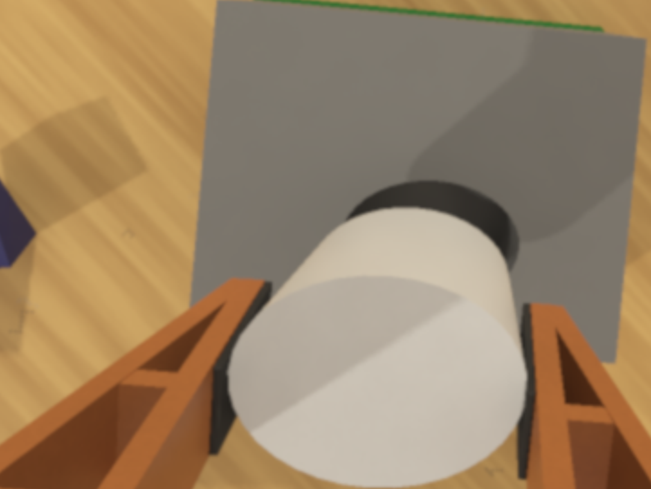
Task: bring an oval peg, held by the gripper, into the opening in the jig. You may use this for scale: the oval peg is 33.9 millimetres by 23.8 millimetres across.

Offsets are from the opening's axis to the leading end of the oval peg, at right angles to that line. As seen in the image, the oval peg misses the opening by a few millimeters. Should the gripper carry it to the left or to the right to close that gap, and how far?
To the right, 3.9 mm
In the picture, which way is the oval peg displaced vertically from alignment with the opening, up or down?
Down
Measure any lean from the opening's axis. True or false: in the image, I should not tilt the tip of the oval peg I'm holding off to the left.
False
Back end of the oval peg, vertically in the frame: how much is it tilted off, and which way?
4°, up
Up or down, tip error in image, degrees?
Down 4°
